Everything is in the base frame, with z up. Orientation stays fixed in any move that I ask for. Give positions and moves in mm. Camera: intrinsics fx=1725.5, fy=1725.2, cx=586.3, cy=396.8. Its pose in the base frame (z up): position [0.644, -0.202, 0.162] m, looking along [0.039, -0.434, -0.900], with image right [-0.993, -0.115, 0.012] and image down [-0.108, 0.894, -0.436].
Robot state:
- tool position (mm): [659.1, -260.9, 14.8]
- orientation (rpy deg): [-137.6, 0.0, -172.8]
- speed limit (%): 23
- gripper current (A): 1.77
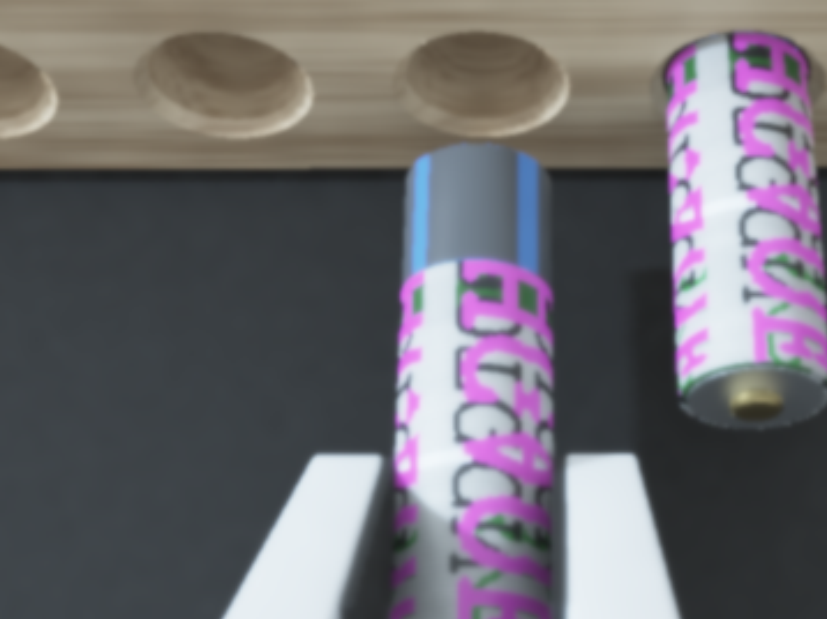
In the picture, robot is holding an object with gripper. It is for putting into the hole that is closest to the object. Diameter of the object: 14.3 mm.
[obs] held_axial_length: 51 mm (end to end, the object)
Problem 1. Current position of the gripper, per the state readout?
[659.1, -260.9, 14.8]

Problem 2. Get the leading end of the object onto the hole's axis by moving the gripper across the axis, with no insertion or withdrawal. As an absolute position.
[659.1, -260.9, 14.9]
